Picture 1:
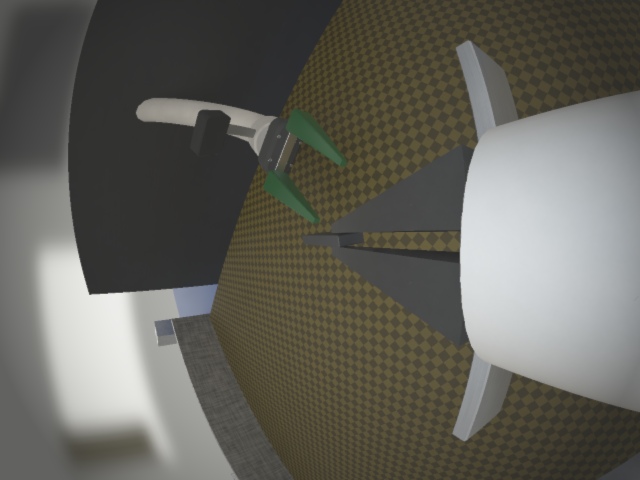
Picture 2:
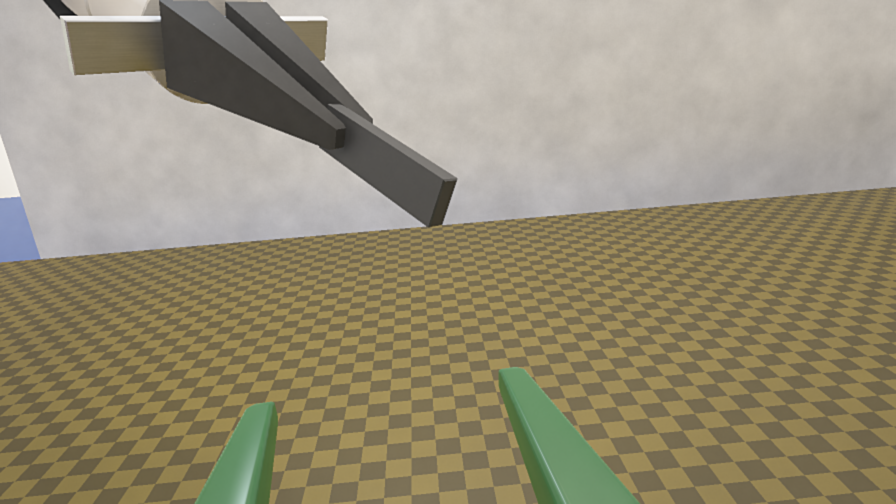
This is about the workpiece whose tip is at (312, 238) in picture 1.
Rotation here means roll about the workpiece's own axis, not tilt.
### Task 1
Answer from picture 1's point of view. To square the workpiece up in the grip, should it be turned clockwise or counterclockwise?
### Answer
clockwise
